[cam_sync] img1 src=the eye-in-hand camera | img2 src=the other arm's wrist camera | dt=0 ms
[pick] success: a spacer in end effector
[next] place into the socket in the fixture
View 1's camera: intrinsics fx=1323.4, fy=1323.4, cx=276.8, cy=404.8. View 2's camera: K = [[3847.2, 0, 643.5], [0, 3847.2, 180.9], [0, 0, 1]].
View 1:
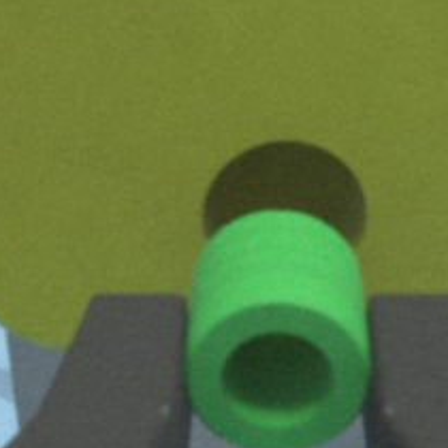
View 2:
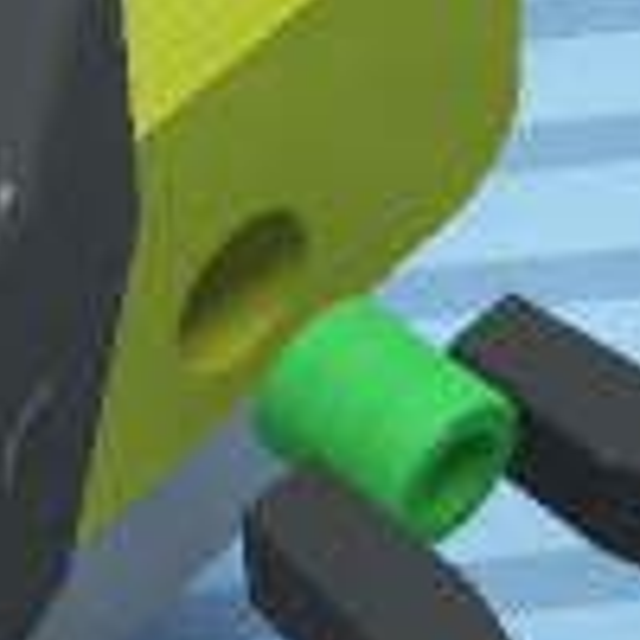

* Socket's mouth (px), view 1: (284, 218)
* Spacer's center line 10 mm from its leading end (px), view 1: (277, 347)
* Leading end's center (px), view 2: (320, 375)
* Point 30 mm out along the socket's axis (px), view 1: (308, 396)
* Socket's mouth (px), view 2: (242, 291)
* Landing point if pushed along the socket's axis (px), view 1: (272, 239)

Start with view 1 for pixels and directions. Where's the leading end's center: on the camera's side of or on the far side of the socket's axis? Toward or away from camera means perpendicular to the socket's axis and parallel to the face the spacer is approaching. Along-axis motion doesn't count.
Far side

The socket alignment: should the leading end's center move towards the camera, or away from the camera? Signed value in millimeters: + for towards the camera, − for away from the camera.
1.9
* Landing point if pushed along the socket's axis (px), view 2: (234, 316)
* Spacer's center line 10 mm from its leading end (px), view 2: (410, 443)
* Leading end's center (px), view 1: (277, 287)

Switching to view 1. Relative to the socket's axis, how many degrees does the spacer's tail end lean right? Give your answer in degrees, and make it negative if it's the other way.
-3

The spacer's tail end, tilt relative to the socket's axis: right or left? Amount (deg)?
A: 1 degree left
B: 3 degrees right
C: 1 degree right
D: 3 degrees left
D

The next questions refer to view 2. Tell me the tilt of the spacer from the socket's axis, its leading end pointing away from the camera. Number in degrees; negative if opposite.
1
